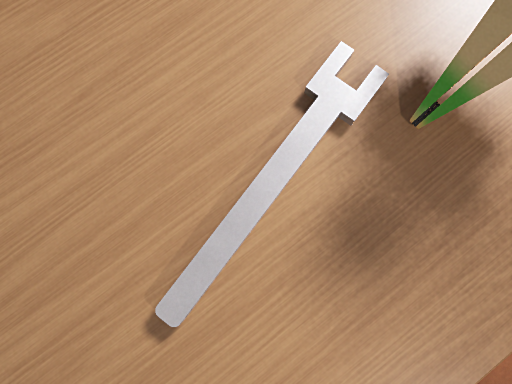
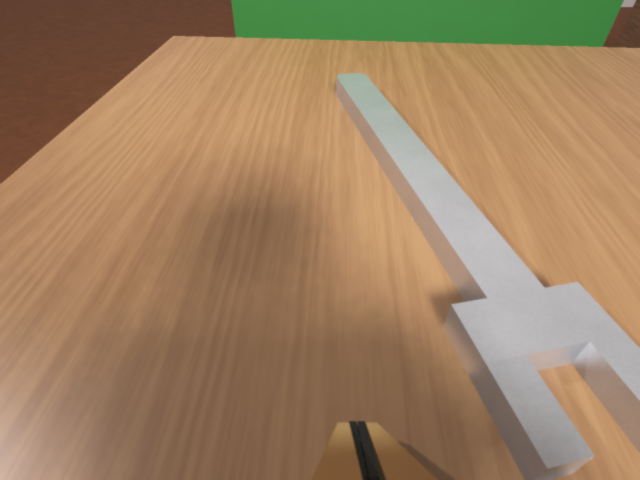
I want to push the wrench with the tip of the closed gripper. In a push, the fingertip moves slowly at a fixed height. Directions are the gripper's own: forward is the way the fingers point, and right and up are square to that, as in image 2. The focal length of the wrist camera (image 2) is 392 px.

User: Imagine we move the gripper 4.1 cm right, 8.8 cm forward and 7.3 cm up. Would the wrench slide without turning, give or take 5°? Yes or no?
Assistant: Yes
